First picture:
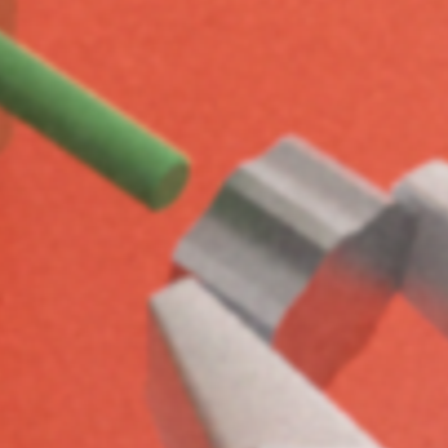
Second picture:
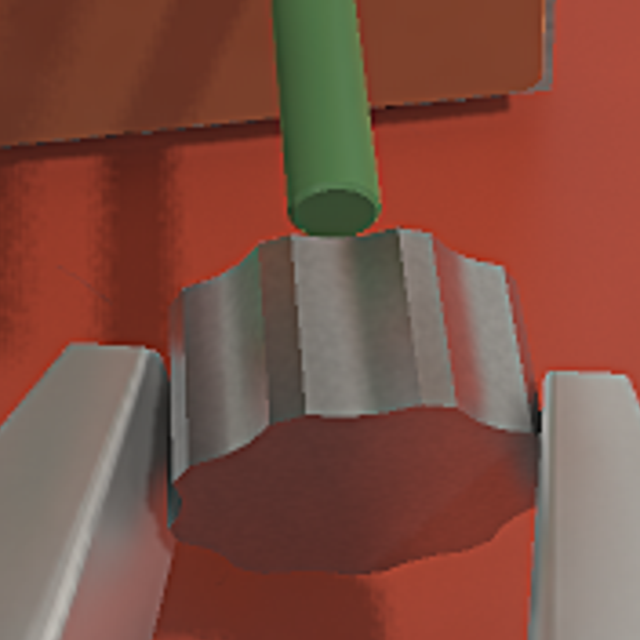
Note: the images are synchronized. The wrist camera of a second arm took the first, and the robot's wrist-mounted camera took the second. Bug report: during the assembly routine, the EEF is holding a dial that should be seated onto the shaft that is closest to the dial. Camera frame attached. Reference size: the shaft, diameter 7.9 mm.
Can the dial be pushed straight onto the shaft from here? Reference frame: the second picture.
Not yet. Shift the dial 2.2 mm toward the viewer. Then slide it straight on.
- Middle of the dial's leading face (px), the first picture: [237, 245]
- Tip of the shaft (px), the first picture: [172, 186]
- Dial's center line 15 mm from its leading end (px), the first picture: [336, 313]
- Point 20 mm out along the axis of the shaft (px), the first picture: [301, 273]
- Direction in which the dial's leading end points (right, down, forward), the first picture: [-0.72, -0.56, 0.41]
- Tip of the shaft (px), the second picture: [335, 215]
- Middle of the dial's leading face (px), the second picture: [348, 333]
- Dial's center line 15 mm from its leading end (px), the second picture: [365, 497]
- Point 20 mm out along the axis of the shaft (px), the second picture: [356, 419]
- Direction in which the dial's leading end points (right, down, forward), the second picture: [-0.17, -0.85, 0.49]
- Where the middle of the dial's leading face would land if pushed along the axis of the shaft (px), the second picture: [337, 230]
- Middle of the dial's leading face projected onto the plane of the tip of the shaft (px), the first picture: [170, 199]
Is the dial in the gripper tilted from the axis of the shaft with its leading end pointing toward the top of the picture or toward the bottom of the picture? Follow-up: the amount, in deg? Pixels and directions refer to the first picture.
0°
